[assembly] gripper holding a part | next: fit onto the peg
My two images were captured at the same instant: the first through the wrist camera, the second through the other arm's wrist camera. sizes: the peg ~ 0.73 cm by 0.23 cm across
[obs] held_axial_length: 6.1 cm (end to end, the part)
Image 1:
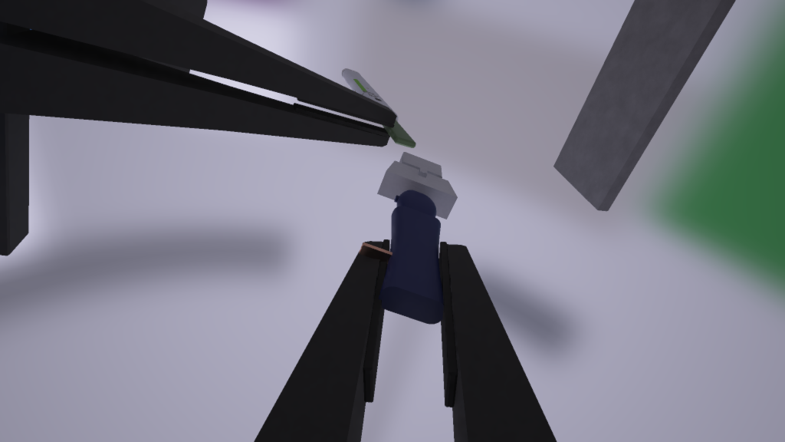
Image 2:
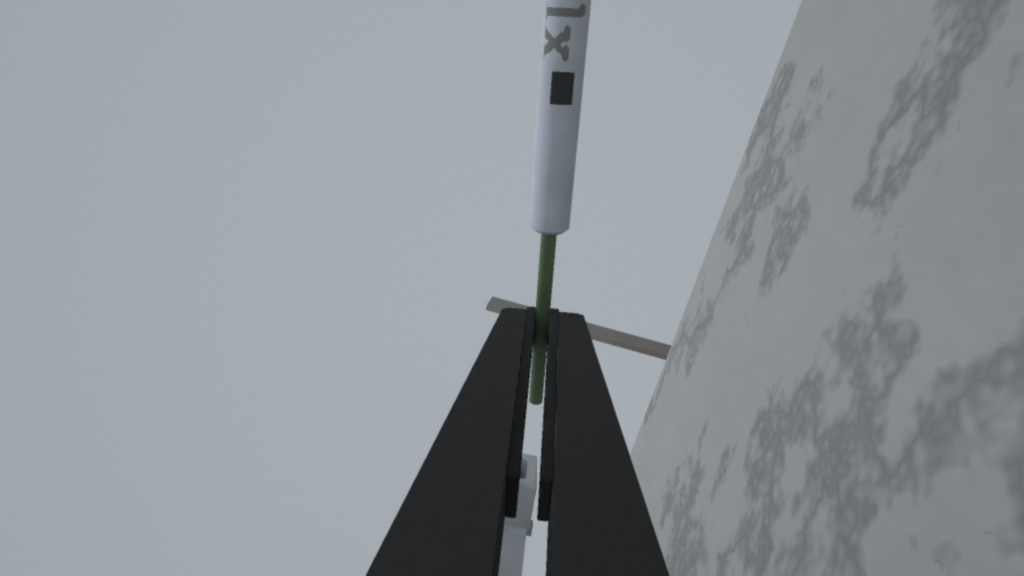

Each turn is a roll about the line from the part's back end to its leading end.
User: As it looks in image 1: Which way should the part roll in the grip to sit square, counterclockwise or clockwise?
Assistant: Counterclockwise

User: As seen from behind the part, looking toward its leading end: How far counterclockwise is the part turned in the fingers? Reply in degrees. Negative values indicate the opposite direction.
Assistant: -20
